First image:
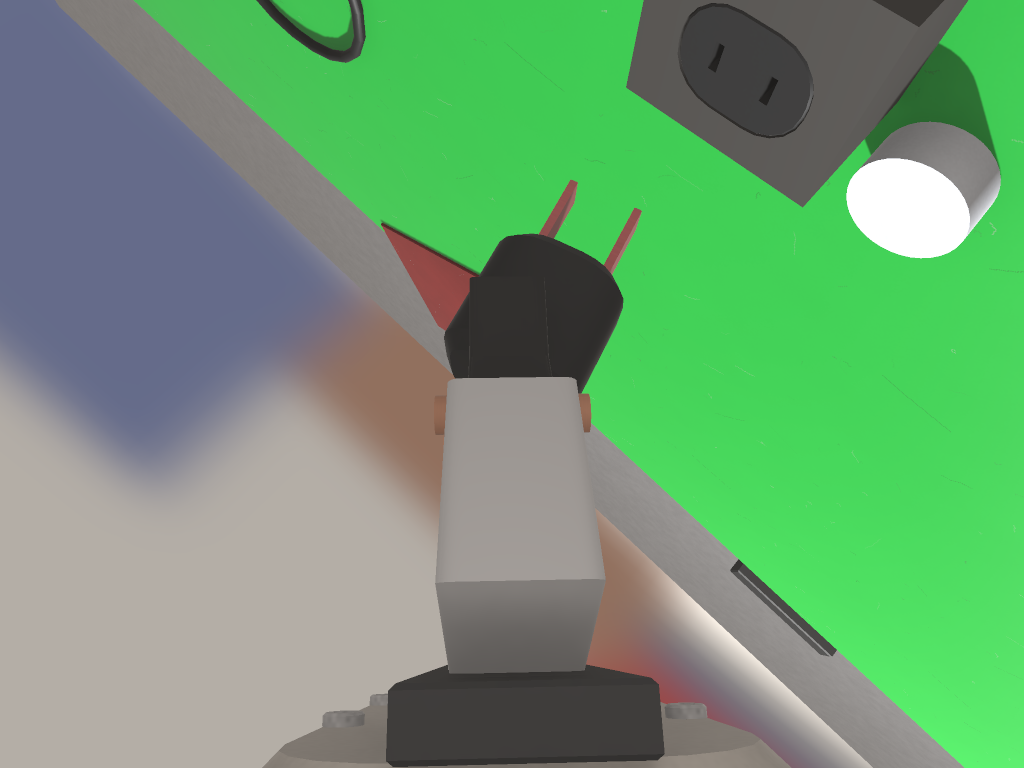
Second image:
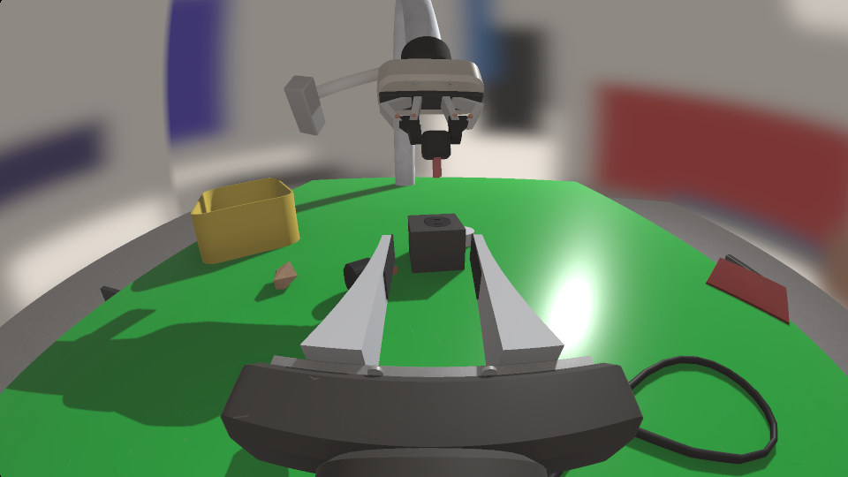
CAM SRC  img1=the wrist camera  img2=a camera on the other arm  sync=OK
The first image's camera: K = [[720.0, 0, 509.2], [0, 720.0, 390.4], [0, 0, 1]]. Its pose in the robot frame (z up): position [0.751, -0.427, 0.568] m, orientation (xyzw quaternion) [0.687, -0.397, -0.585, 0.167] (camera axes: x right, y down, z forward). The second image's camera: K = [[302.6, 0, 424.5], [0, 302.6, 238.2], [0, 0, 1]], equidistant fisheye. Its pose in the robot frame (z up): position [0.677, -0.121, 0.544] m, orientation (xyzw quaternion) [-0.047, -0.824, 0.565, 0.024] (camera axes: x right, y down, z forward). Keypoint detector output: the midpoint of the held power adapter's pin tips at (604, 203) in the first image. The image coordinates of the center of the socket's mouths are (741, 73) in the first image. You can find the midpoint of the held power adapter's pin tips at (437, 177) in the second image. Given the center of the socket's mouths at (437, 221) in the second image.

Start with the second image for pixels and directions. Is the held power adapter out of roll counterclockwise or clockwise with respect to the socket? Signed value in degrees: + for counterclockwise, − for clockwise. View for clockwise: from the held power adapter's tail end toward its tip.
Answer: -1
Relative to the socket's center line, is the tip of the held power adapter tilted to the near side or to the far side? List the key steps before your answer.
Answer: If it were straight, the held power adapter would be seen about 80° from end-on
It's seen about 95° from end-on
Its tail end leans 95 - 80 = 15° to the far side, so its tip points to the near side
=> near side
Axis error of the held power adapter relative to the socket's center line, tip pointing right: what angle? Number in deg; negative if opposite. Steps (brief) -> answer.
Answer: Tip at (437, 177)
30 mm back along its center line: (435, 144)
If it were straight, that would be at (437, 143)
The difference has a component of 1.3 px left
At about 1.13 px/mm, that's 1.3 / 1.13 = 1.2 mm
Its tail end leans asin(1.2 / 30) = 2° that way, so its tip points right
=> 2
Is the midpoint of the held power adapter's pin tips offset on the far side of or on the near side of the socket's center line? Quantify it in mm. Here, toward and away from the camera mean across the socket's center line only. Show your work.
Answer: The second image: tip at (437, 177), socket at (437, 221)
The first image: tip at (604, 203), socket at (741, 73)
Let g be the gap along the axis, d the offset away from the second image's camera, and s the offset to the right in the second image
s ≈ 0.1 mm
In the second image it looks 39.7 mm out along the axis: 0.95 g + 0.31 d = 39.7
In the first image it looks -0.7 mm across the axis (down is positive): 0.98 d + 0.19 s = -0.7
Solving: g = 42.0 mm, d = -0.7 mm
=> near side, 0.7 mm
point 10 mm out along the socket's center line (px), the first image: (711, 103)
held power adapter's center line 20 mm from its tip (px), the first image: (556, 289)
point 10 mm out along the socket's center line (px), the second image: (437, 211)
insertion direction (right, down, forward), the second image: [0.01, 0.93, 0.36]
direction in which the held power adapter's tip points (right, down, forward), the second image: [0.04, 0.99, 0.11]
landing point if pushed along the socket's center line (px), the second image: (437, 221)
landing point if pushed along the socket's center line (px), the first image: (738, 71)
